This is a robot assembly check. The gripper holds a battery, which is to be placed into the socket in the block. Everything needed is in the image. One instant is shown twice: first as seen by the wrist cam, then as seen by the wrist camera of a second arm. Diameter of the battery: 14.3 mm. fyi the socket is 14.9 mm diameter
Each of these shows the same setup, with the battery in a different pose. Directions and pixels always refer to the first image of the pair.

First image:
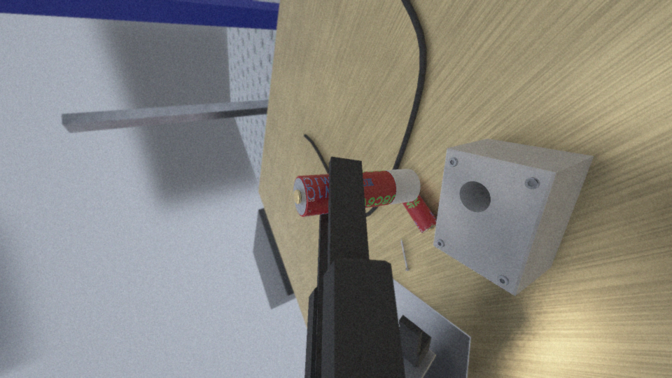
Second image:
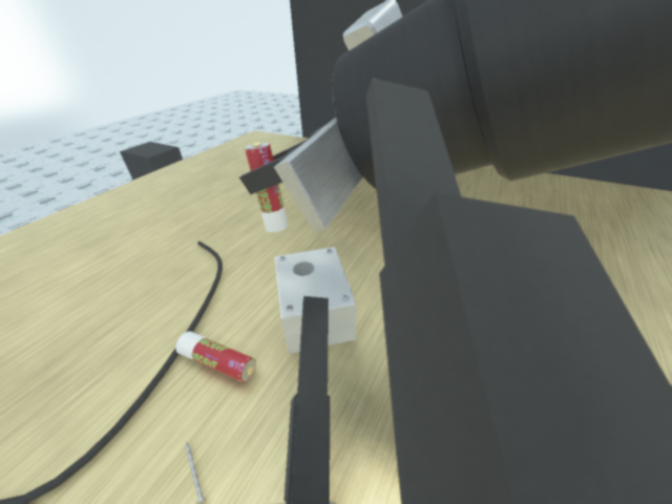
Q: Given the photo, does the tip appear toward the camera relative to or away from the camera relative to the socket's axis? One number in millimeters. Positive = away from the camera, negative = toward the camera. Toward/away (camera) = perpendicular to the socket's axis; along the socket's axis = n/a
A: 5
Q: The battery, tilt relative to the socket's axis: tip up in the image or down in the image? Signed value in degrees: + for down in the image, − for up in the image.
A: 8
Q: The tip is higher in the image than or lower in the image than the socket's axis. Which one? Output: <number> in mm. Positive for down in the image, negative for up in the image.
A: -15
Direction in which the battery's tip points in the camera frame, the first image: [0.89, -0.08, 0.46]

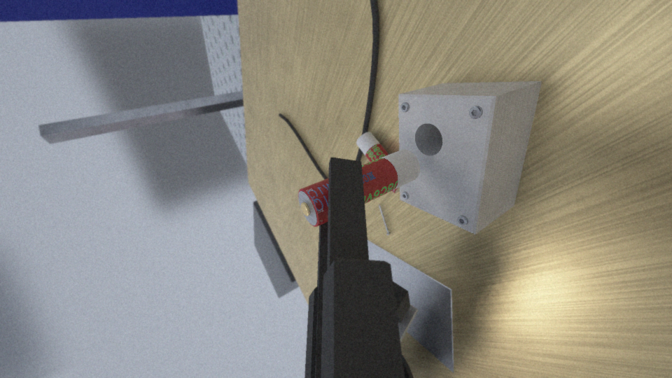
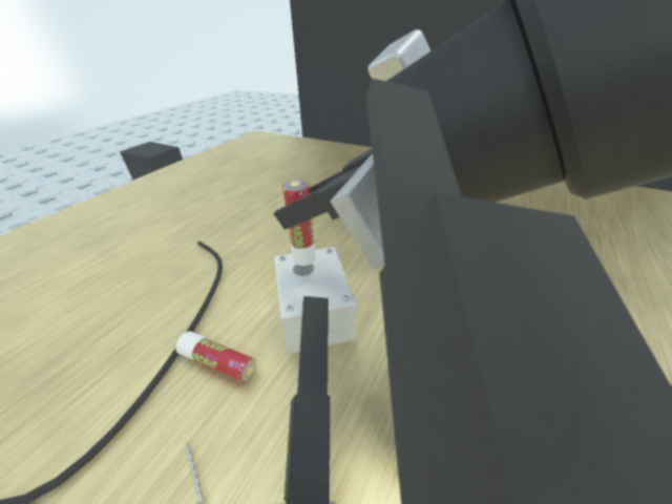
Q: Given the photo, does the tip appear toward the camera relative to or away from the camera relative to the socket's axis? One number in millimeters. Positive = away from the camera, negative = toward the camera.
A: 3
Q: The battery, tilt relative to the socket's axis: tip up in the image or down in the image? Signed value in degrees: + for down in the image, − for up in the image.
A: 0
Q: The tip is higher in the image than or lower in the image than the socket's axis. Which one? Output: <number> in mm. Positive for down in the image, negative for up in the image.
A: 7
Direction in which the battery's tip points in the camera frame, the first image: [0.82, -0.34, 0.45]

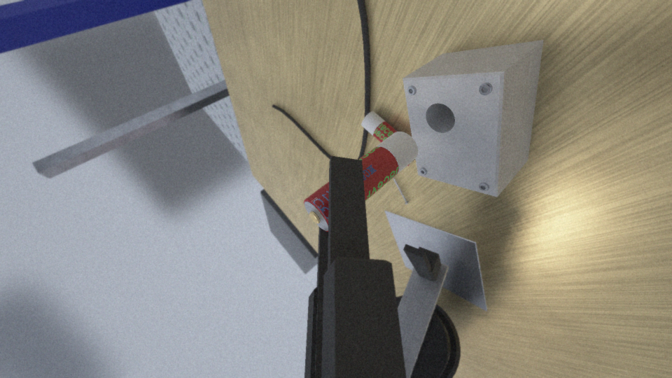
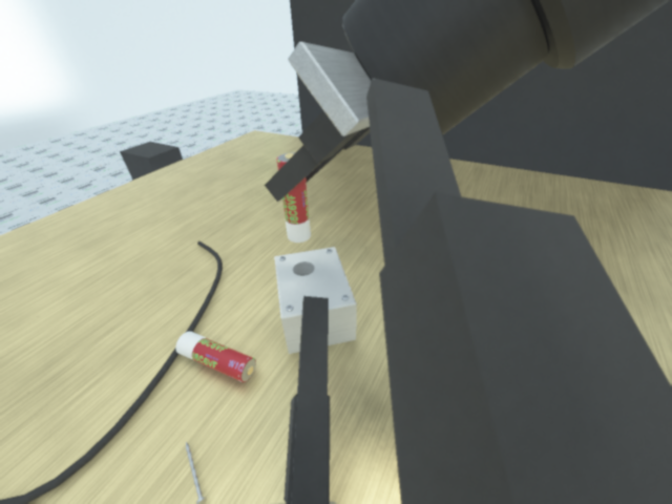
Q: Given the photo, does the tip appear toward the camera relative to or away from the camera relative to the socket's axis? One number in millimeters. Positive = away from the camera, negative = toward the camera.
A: 0
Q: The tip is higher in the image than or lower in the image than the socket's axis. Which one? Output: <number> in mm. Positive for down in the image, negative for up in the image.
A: 0
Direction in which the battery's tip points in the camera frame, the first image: [0.73, -0.56, 0.40]
